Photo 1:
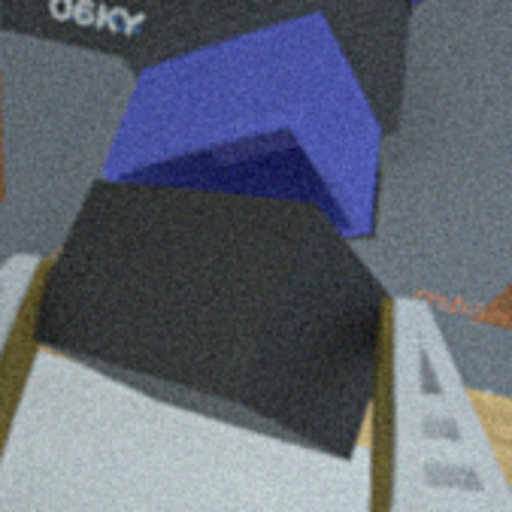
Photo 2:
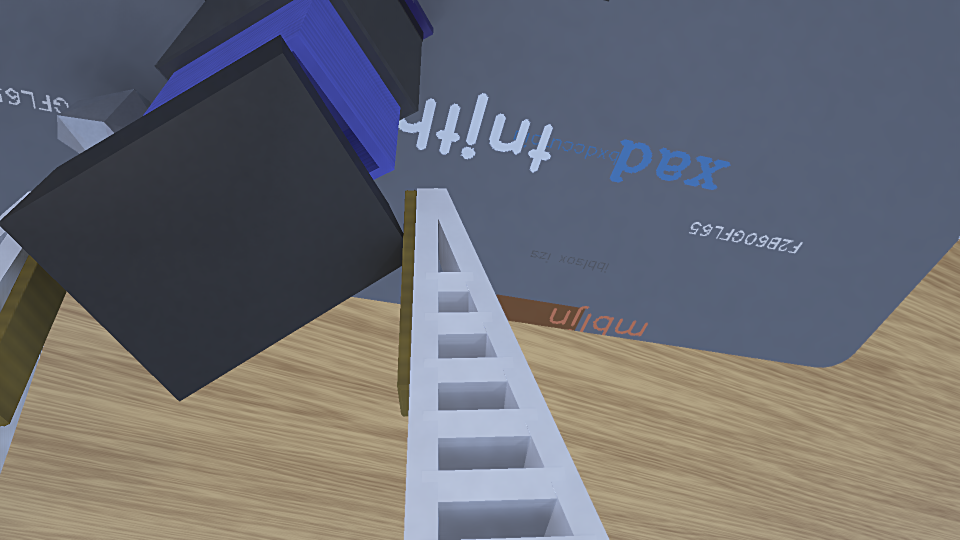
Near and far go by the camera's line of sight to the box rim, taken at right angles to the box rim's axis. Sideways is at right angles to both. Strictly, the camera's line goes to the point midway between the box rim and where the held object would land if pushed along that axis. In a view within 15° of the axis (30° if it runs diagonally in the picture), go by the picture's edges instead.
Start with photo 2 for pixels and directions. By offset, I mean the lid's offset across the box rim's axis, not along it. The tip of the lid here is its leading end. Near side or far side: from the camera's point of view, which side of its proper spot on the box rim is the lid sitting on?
Far side
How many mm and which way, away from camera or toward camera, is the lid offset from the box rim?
3 mm away from the camera.
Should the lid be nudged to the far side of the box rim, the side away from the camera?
No
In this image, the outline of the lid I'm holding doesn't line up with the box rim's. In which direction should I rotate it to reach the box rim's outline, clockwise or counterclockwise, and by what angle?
Counterclockwise, 3°.
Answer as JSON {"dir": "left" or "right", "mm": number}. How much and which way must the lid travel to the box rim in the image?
{"dir": "right", "mm": 3}
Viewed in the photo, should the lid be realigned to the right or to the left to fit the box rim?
Right
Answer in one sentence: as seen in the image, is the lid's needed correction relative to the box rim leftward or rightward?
Its needed correction is rightward.
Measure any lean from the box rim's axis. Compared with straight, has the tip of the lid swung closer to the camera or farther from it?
farther
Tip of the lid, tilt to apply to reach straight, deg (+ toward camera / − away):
20°
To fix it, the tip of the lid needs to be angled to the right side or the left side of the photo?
It needs to be angled to the right side.
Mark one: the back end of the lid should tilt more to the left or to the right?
left
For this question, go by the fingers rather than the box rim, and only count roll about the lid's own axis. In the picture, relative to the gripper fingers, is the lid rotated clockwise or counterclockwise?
It's rotated counterclockwise.
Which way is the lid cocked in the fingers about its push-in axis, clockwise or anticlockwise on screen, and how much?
anticlockwise, 28°
